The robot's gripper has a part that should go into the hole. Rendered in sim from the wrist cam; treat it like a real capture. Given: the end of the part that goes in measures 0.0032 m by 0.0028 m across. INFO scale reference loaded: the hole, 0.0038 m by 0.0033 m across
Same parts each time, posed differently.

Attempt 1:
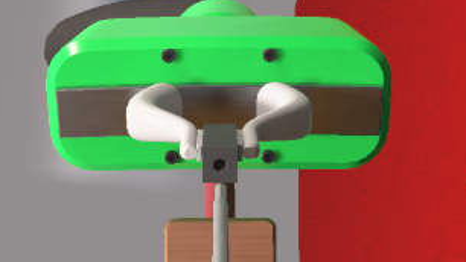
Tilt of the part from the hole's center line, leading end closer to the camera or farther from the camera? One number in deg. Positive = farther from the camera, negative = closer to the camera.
0
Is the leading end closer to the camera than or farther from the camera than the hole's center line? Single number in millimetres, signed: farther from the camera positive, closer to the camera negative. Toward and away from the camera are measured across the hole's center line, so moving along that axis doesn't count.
0.0
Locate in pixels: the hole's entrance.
x=220, y=165

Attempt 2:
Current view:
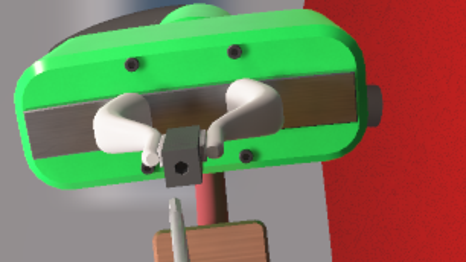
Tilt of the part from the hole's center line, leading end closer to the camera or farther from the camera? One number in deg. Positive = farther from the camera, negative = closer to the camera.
+2
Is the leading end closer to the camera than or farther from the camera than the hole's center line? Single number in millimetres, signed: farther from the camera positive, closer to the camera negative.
+5.2
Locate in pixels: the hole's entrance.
x=181, y=168

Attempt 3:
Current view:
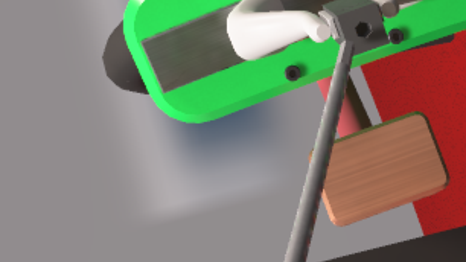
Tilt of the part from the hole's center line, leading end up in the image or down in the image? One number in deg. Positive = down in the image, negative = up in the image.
-21
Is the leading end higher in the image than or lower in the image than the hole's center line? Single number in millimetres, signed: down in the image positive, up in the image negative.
+3.3
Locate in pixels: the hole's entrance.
x=363, y=29
